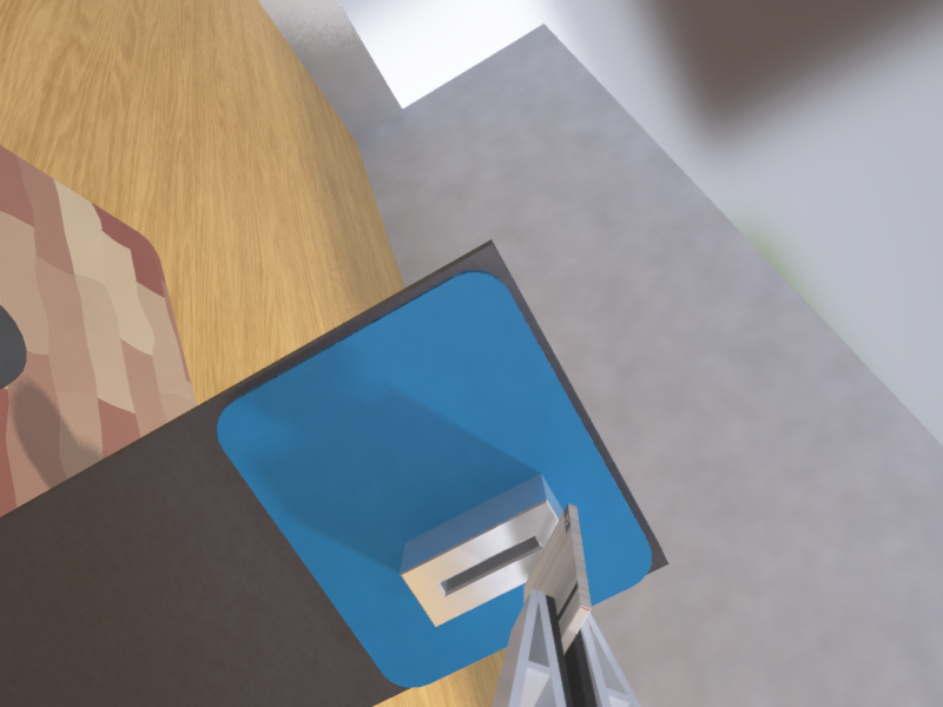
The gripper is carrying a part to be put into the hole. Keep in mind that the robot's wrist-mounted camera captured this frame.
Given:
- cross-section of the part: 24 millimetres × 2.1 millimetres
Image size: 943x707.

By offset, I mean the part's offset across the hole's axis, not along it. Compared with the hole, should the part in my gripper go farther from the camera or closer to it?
It should go farther from the camera.
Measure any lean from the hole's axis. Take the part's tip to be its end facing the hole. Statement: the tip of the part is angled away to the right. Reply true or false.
true
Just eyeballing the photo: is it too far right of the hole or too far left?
It's too far right.
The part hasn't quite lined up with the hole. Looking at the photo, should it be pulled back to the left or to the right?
It should be pulled back to the left.
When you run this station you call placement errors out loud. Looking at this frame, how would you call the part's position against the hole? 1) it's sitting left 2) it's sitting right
2
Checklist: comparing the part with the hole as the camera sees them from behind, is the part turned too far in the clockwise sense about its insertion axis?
No
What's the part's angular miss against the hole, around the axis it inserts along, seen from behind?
38 degrees counterclockwise
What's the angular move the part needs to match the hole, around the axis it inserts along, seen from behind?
38 degrees clockwise
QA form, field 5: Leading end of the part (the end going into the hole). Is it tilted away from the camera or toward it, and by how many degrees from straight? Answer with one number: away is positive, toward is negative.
-4°
